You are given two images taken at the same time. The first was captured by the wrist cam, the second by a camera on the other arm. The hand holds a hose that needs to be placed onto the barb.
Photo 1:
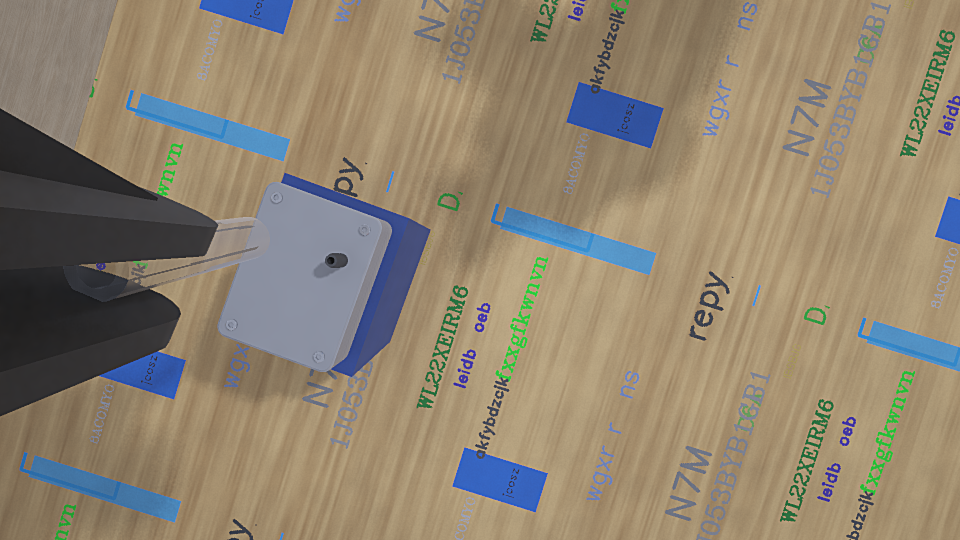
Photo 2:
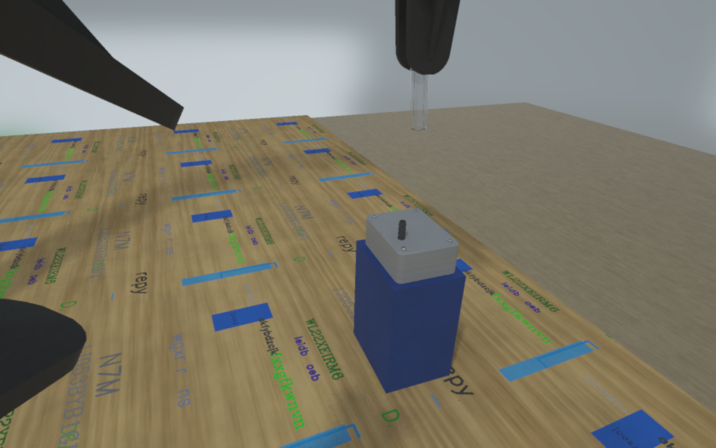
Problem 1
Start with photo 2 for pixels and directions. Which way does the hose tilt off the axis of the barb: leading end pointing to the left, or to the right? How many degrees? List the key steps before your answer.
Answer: Leading end at (418, 129)
20 mm back along its center line: (418, 93)
If it were straight, that would be at (421, 93)
The difference has a component of 2.6 px to the left
At about 1.8 px/mm, that's 2.6 / 1.8 = 1.4 mm
Its back end leans asin(1.4 / 20) = 4° that way, so its leading end points to the right
Final answer: 4° right

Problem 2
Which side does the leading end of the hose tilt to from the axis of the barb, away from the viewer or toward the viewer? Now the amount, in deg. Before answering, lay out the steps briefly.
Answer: If it were straight, the hose would be seen about 76° from end-on
It's seen about 82° from end-on
Its back end leans 82 - 76 = 6° away from the viewer, so its leading end points toward the viewer
Final answer: 6° toward

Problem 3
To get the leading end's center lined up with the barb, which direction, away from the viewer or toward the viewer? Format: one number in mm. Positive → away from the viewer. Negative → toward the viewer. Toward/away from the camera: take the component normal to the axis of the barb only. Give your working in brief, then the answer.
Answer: Photo 2: leading end at (418, 129), barb at (402, 221)
Photo 1: leading end at (249, 237), barb at (330, 260)
Let g be the gap along the axis, d the offset away from photo 2's camera, and s the offset to the right in photo 2
s ≈ 4.6 mm
In photo 2 it looks 53.8 mm out along the axis: 0.9 g + 0.44 d = 53.8
In photo 1 it looks -5.4 mm across the axis (down is positive): 0.65 d - 0.76 s = -5.4
Solving: g = 61.2 mm, d = -2.9 mm
Final answer: 2.9
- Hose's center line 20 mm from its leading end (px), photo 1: (200, 247)
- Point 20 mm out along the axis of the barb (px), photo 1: (312, 261)
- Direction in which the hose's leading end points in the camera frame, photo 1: [0.05, -0.15, 0.99]
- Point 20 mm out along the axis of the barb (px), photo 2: (405, 192)
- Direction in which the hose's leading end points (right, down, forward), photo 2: [0.03, 0.94, 0.34]
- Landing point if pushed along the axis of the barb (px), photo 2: (409, 223)
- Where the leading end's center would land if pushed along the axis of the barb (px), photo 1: (328, 244)

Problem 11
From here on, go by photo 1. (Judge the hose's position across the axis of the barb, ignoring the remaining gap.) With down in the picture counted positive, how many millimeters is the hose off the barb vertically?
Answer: -5.4 mm

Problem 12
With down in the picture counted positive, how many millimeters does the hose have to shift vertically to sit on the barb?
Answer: 5.4 mm

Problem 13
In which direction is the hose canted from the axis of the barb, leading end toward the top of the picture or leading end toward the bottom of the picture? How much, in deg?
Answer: 7° up

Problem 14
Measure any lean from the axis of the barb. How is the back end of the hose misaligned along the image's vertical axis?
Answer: Tilted down
